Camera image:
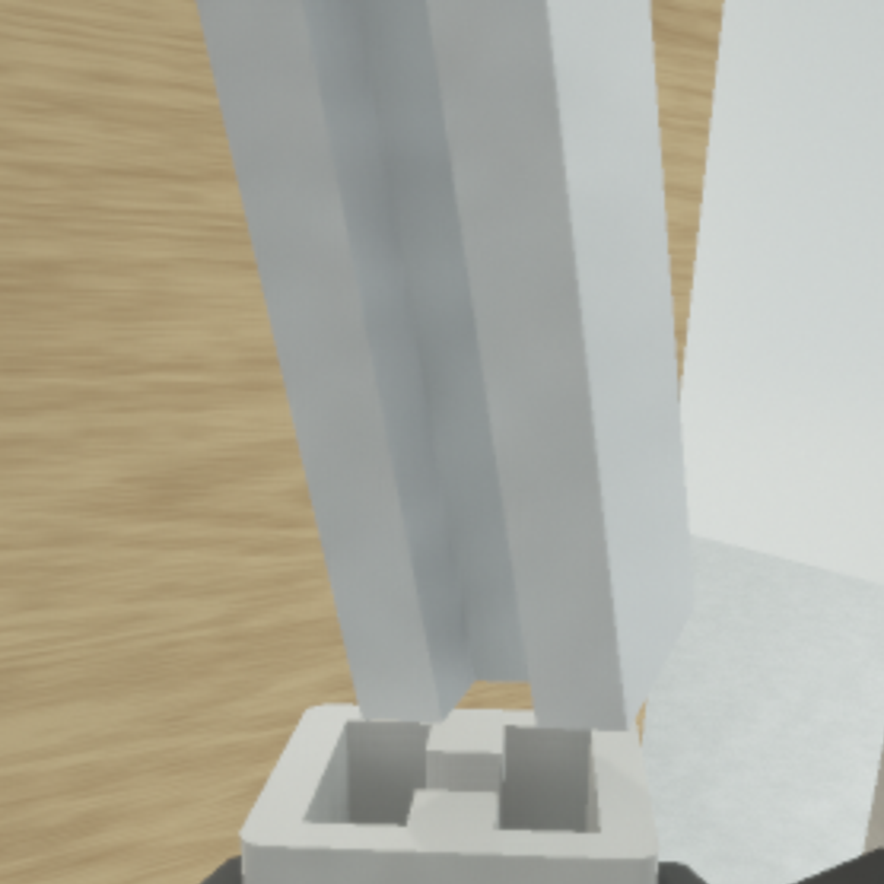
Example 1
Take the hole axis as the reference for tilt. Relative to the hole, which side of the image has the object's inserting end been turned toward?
Right
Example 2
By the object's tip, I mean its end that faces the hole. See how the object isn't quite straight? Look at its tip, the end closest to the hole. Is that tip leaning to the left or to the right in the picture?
Right
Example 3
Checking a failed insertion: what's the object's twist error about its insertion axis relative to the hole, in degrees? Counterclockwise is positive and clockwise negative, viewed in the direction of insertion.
-19°
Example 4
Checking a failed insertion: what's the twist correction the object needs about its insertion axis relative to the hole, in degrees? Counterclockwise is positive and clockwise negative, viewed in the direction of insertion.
19°
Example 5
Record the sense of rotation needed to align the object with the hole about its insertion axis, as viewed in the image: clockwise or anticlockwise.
anticlockwise
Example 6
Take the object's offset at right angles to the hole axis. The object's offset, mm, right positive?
6.3 mm
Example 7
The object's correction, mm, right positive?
-6.3 mm
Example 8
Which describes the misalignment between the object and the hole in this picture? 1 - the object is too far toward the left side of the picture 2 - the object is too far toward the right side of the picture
2
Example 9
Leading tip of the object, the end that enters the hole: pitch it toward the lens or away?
Toward the lens
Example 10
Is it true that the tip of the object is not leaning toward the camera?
Yes
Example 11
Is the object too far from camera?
Yes
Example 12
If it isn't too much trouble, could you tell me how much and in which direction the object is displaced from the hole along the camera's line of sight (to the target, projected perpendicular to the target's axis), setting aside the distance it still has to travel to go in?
1.4 mm away from the camera
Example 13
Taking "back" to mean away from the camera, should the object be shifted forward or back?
forward
